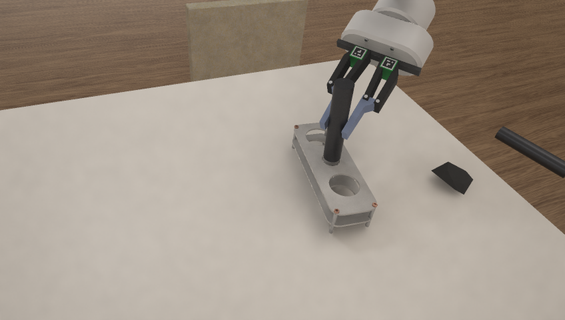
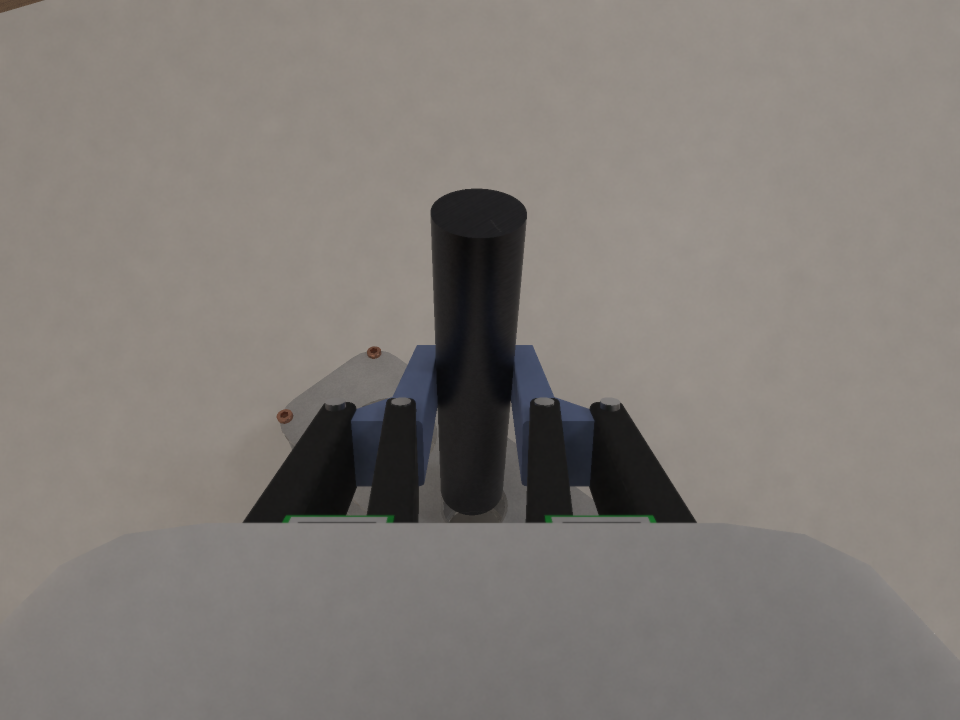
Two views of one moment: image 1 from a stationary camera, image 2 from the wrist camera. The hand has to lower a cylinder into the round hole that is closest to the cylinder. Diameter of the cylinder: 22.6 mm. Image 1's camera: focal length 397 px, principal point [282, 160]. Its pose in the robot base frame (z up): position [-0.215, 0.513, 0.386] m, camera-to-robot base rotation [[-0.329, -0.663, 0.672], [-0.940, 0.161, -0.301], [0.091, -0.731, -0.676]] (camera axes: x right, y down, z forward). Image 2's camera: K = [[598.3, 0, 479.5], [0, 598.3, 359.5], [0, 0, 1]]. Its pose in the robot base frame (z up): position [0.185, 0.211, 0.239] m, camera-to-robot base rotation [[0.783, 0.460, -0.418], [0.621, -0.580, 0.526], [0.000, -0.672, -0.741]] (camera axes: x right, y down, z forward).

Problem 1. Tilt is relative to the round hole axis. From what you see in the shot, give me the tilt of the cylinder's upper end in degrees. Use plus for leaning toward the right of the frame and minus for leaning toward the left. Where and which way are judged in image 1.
-2.6°

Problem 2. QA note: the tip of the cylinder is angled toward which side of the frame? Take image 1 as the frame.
Right

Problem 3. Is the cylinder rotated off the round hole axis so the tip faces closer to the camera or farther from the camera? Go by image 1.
farther

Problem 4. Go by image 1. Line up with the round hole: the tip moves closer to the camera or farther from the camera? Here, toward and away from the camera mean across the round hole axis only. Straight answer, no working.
farther

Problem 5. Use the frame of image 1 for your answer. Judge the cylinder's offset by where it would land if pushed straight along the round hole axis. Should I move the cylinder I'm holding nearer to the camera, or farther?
I should move it farther.

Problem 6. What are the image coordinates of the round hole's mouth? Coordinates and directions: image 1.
[331, 159]

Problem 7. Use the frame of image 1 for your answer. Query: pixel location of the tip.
[331, 156]

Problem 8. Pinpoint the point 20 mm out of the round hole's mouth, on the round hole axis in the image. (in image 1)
[333, 147]

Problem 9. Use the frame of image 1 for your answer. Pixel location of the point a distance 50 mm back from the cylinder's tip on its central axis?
[336, 126]

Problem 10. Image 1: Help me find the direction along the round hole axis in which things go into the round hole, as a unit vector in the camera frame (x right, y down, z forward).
[-0.09, 0.73, 0.68]

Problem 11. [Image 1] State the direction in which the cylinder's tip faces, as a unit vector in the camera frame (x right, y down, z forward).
[-0.03, 0.70, 0.71]

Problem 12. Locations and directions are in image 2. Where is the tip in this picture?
[471, 488]

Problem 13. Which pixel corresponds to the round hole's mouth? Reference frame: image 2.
[473, 504]

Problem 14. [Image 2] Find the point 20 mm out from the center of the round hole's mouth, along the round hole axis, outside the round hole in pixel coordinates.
[473, 476]

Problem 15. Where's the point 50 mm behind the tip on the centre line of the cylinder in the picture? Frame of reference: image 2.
[474, 393]

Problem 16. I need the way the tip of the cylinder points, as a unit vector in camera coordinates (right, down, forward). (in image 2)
[-0.02, 0.72, 0.69]

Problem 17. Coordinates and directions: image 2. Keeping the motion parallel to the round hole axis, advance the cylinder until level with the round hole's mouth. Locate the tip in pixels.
[472, 498]

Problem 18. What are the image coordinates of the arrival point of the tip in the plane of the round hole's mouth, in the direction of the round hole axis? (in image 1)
[330, 160]
